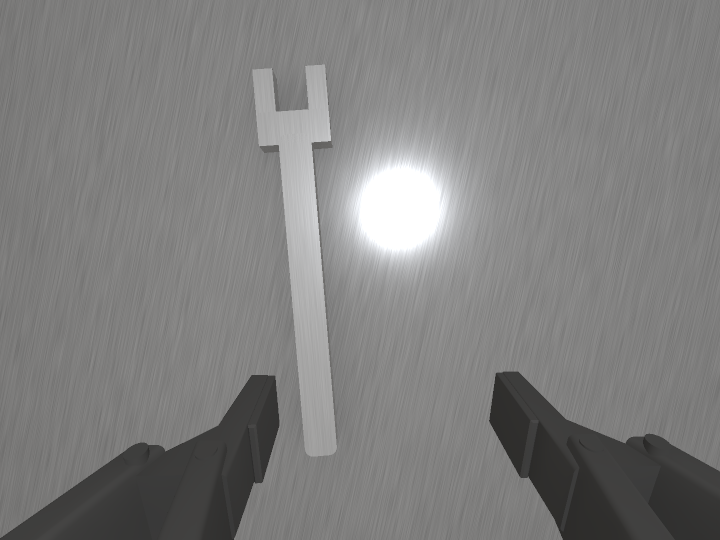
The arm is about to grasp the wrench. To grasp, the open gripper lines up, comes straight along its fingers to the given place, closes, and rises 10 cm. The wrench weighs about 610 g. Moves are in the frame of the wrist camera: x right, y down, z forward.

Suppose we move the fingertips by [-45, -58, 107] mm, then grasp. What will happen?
It's held firmly, and lifts cleanly.

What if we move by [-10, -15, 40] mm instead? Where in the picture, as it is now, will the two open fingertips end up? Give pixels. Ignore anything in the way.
[277, 330] and [432, 329]

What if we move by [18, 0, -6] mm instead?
[332, 408] and [559, 405]

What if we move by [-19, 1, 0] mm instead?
[220, 403] and [435, 400]

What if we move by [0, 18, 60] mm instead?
[308, 386] and [443, 384]

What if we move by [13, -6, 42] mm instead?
[330, 350] and [482, 348]

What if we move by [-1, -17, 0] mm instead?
[275, 347] and [489, 345]

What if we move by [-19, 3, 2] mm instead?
[221, 406] and [430, 403]

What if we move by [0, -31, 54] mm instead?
[306, 293] and [446, 292]
